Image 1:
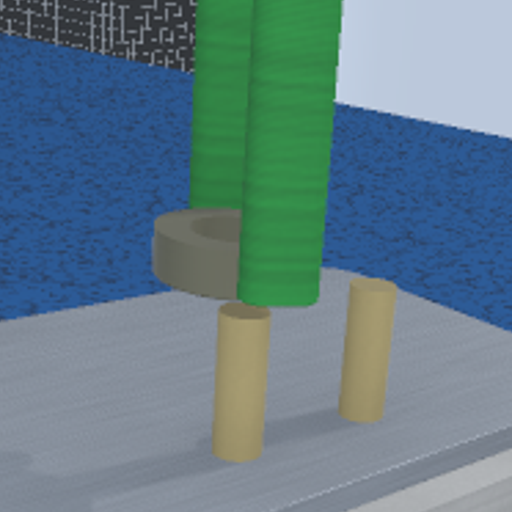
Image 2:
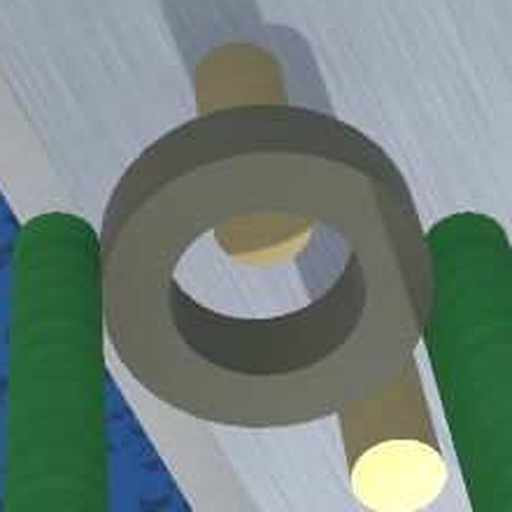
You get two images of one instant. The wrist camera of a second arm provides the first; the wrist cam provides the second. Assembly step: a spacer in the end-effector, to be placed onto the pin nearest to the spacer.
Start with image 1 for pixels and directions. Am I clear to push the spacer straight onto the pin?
Yes. It's lined up and straight, so push it straight on.
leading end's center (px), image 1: [235, 276]
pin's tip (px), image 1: [244, 310]
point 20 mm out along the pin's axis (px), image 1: [253, 161]
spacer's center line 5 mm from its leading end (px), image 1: [237, 239]
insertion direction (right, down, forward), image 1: [-0.13, 0.90, 0.43]
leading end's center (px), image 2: [258, 241]
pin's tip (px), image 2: [262, 223]
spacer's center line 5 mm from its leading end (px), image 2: [265, 283]
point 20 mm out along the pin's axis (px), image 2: [294, 401]
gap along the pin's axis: 5.0 mm
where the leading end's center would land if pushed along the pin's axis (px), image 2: [251, 201]
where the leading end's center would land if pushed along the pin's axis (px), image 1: [233, 313]

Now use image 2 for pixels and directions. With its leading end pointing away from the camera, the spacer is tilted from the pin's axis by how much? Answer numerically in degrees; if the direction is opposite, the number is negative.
0.0
